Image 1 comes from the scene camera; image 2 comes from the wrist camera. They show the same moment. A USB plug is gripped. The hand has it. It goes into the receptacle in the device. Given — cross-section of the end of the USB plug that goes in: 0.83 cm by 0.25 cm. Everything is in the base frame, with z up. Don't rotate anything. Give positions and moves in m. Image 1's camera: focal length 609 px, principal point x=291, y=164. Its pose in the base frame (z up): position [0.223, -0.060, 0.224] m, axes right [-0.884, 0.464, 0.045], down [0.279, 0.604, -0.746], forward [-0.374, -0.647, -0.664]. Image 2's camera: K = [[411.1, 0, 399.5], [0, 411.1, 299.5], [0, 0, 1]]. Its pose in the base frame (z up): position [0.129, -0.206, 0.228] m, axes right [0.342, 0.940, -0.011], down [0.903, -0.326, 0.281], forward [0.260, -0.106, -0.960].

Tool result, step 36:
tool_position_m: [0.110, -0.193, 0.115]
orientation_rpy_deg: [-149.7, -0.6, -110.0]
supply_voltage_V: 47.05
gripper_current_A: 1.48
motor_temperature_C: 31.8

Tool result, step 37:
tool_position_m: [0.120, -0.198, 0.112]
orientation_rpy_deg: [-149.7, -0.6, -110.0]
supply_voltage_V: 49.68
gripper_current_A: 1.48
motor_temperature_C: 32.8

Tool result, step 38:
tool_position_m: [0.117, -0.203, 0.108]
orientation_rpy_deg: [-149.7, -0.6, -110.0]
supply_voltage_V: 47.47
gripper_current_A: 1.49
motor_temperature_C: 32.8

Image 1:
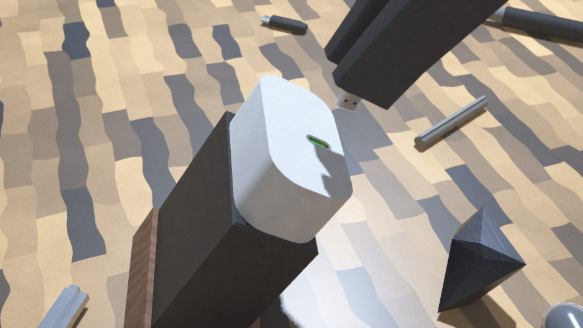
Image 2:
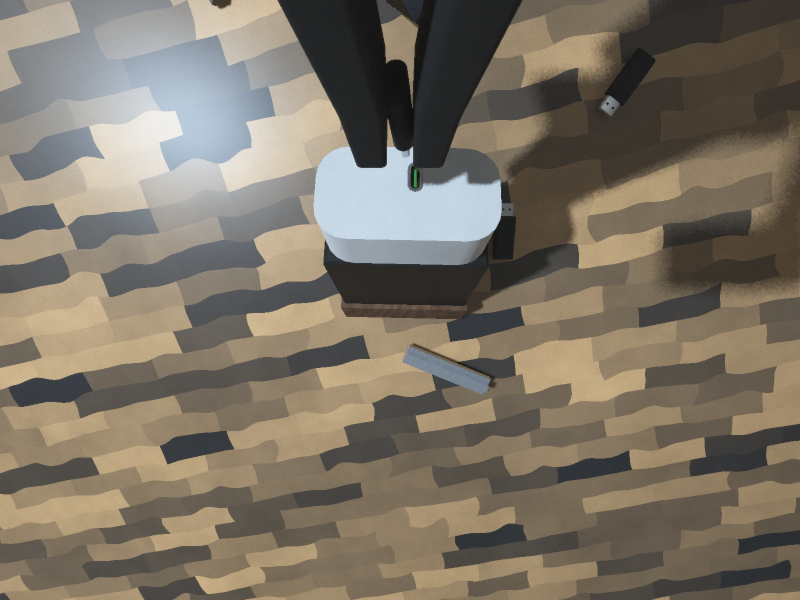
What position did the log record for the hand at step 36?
[0.110, -0.193, 0.115]

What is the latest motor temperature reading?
32.8 C

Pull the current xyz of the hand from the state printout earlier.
[0.117, -0.203, 0.108]

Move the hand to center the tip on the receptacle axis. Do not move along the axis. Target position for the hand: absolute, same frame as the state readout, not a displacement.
[0.120, -0.200, 0.109]
